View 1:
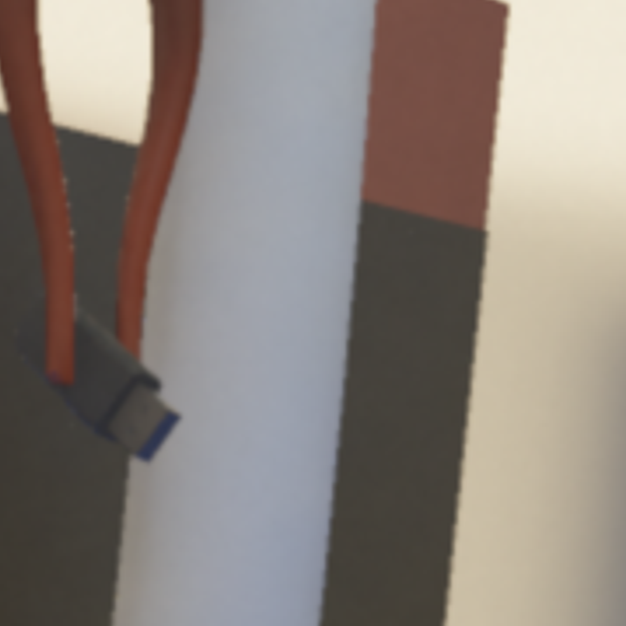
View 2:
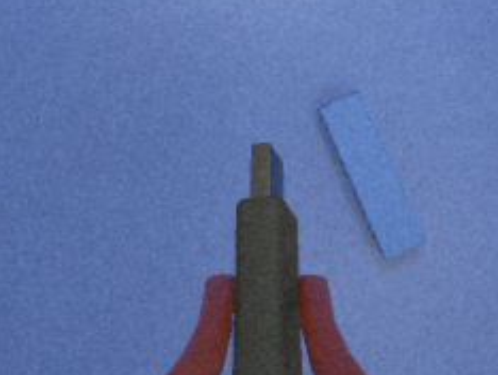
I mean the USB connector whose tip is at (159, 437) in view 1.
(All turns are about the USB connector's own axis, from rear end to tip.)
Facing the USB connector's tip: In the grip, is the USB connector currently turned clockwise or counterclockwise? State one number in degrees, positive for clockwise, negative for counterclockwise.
15
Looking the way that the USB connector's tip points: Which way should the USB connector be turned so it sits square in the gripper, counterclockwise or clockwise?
Clockwise
